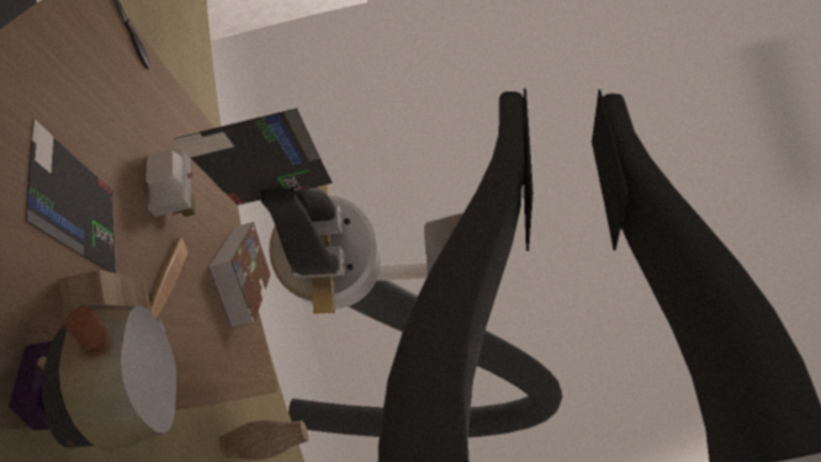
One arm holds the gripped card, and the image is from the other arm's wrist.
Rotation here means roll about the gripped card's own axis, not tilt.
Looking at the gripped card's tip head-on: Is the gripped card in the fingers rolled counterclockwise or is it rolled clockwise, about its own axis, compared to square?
Counterclockwise

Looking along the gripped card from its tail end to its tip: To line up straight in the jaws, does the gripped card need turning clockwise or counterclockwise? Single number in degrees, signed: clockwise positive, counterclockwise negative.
-9.1
